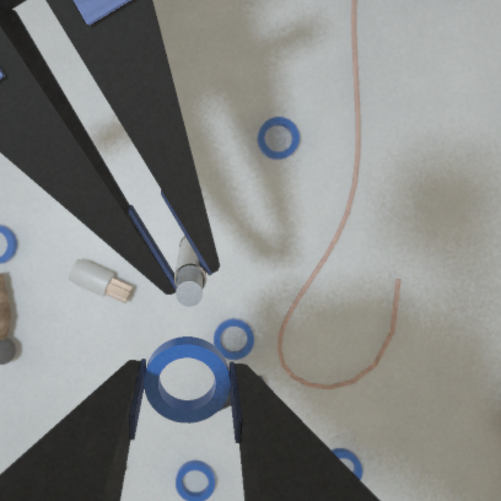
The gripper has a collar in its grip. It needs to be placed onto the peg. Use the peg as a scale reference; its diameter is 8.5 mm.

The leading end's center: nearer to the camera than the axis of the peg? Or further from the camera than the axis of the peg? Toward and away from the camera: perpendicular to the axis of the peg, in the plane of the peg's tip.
Further
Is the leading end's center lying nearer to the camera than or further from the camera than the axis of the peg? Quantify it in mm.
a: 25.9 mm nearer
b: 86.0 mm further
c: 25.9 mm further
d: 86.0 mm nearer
c
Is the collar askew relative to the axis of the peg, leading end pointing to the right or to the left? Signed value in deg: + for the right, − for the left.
-1
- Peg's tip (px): [189, 294]
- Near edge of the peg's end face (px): [190, 281]
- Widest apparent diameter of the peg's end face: 27 px
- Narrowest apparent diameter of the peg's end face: 26 px
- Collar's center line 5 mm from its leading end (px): [187, 382]
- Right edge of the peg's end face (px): [202, 294]
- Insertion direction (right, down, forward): [0.01, -0.24, 0.97]
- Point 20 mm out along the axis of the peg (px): [187, 315]
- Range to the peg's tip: 17.5 cm
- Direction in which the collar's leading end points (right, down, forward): [0.00, -0.25, 0.97]
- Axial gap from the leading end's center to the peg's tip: 3.8 mm
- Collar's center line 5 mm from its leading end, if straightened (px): [186, 382]
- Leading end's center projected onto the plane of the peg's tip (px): [187, 369]
